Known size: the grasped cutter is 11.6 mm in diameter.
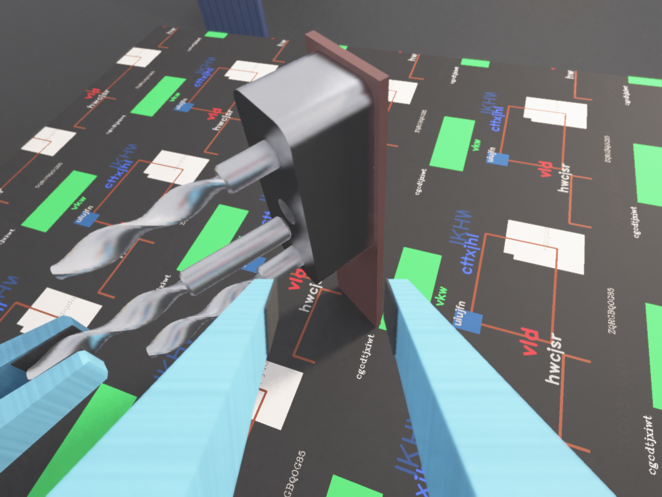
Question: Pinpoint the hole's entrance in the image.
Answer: (286, 211)
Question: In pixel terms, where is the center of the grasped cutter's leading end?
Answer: (285, 226)
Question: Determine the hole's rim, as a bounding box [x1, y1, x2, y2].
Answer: [278, 199, 295, 224]
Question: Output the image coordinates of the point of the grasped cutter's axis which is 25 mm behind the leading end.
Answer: (236, 255)
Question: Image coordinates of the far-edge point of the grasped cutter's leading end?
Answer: (282, 227)
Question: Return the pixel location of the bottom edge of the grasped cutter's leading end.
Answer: (290, 235)
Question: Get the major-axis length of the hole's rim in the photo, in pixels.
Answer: 30
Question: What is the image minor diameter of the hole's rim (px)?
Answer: 8
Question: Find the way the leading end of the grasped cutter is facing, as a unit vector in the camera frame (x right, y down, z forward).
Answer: [0.80, -0.51, 0.33]
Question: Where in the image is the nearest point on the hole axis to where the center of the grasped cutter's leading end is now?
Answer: (279, 216)
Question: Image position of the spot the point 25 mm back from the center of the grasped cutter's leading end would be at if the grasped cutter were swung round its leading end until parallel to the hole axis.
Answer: (236, 256)
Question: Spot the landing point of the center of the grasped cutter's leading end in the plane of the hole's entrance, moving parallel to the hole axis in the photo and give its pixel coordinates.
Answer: (292, 222)
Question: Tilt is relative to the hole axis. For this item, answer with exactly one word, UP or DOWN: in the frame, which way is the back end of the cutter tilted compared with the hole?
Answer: UP
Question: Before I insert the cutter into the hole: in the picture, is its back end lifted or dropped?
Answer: Lifted
